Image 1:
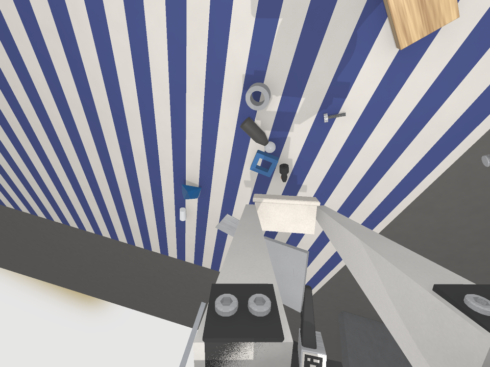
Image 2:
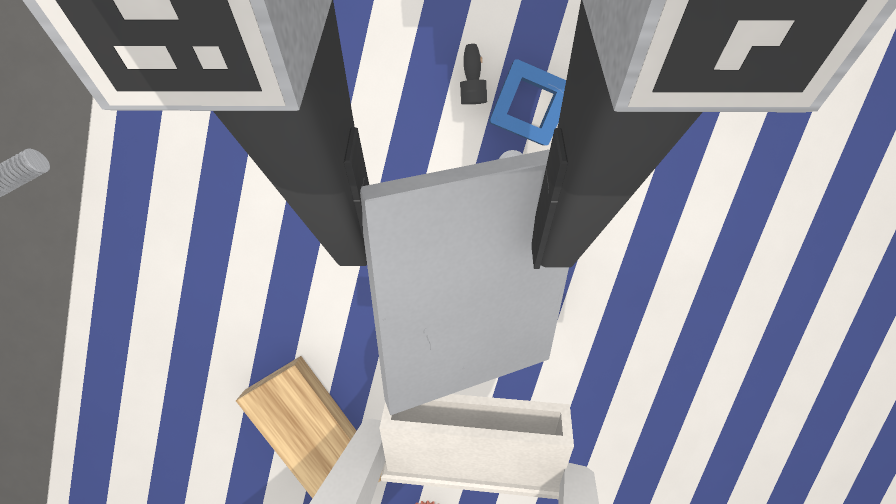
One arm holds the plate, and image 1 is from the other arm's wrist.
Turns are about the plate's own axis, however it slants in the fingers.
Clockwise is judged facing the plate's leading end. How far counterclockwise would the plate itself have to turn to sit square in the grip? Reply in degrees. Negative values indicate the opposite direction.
23.5
